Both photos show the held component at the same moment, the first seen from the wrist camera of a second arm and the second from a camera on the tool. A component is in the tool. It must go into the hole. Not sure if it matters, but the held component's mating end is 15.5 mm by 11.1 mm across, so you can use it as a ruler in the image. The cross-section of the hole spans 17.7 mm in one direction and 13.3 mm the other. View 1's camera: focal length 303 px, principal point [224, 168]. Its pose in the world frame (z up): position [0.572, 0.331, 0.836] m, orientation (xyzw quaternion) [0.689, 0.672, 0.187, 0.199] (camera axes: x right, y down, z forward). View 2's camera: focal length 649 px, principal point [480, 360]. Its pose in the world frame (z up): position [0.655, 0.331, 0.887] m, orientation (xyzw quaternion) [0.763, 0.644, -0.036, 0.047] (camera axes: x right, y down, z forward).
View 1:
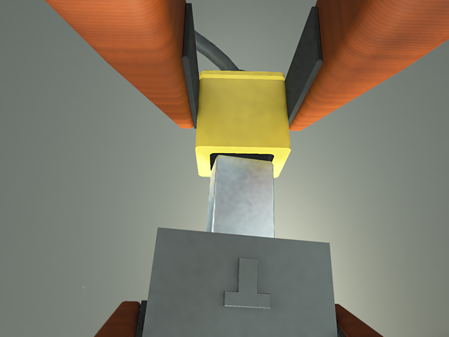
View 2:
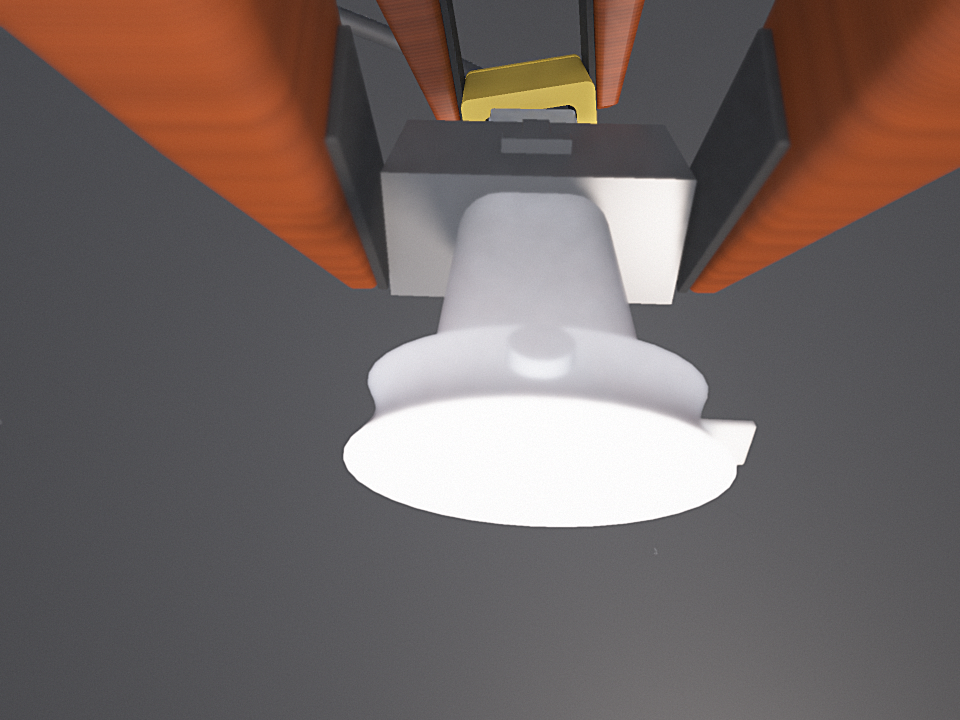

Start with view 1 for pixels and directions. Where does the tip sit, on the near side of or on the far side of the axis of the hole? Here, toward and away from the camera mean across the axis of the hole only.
near side

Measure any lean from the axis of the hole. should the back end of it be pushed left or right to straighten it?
right

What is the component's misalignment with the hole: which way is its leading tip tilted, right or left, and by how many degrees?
Right, 2.3 degrees

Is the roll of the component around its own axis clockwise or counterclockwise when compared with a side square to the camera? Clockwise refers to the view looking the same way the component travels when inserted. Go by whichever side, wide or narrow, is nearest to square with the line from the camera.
clockwise

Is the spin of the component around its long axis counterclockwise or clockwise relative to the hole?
clockwise

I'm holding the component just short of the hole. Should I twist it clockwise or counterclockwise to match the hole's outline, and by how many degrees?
Counterclockwise, 9.0 degrees.
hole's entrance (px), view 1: [240, 163]
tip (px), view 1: [241, 166]
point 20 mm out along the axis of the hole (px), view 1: [241, 233]
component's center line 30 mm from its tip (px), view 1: [237, 280]
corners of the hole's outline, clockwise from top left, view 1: [209, 152], [275, 153], [267, 173], [210, 171]
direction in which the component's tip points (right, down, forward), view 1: [0.05, -0.91, 0.40]
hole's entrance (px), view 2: [532, 146]
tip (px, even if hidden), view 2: [531, 138]
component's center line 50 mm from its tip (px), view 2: [533, 261]
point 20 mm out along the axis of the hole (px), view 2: [538, 184]
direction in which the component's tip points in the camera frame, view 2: [0.06, -0.59, 0.81]
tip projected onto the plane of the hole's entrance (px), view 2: [530, 135]
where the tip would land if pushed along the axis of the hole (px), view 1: [240, 160]

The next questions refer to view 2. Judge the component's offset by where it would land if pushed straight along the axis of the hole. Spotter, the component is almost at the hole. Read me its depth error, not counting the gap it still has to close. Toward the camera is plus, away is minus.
+2.1 mm
